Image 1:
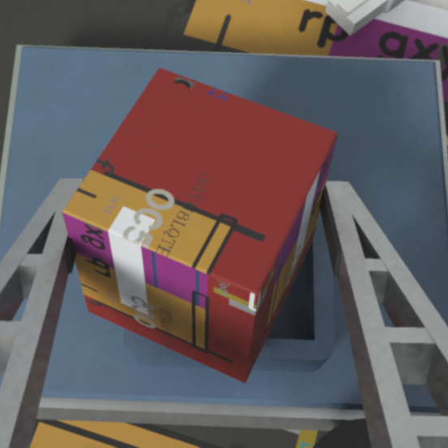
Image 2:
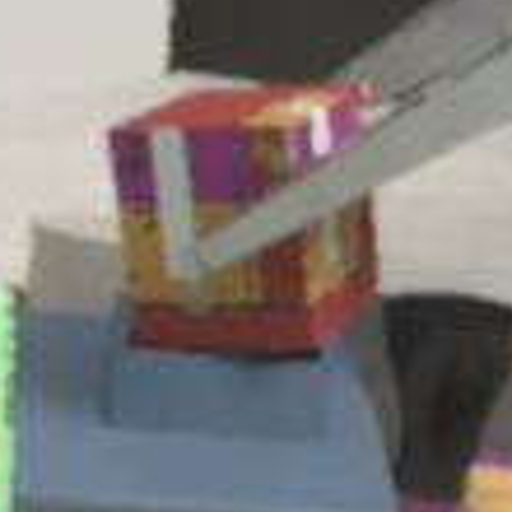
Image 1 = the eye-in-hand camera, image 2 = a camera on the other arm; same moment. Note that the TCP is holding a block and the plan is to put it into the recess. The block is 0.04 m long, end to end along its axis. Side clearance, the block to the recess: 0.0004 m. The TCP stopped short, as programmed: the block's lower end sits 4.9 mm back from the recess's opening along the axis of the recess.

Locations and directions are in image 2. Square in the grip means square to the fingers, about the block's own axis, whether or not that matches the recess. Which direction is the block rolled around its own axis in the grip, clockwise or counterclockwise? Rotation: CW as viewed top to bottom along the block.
clockwise
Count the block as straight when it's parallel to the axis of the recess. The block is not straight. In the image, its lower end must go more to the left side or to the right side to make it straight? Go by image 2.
left
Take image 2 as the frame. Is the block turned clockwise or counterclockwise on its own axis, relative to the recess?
clockwise
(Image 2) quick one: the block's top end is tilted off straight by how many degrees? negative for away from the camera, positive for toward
+2.0°
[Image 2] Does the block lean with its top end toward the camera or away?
toward
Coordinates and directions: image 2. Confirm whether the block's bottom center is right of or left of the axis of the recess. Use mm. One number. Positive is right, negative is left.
6.9
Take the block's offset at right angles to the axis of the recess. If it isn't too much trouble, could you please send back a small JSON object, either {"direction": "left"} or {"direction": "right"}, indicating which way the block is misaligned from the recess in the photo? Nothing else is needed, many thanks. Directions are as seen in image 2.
{"direction": "right"}
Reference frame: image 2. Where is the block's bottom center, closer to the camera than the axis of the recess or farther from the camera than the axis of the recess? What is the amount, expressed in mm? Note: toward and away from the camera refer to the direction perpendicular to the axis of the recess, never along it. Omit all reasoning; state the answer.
closer, 6.1 mm
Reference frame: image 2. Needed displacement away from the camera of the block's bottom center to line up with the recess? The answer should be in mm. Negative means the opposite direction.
6.1
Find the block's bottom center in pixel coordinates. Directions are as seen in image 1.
(202, 277)
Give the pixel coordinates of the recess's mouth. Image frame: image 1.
(230, 255)
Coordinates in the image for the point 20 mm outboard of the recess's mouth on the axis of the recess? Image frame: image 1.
(236, 224)
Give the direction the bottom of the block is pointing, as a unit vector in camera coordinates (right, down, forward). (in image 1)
[0.02, 0.53, 0.85]
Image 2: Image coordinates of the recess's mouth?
(225, 328)
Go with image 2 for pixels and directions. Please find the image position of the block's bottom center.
(261, 316)
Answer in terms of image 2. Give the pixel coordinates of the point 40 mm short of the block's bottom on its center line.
(238, 106)
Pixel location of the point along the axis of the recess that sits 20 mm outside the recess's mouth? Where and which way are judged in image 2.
(233, 229)
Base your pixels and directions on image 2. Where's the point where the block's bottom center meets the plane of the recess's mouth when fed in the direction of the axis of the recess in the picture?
(259, 340)
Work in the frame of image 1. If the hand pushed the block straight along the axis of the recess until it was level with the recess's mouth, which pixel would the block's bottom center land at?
(202, 283)
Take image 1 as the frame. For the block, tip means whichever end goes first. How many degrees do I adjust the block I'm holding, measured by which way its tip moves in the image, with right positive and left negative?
-3.1°
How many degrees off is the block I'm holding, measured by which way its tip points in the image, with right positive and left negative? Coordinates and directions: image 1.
3.1°
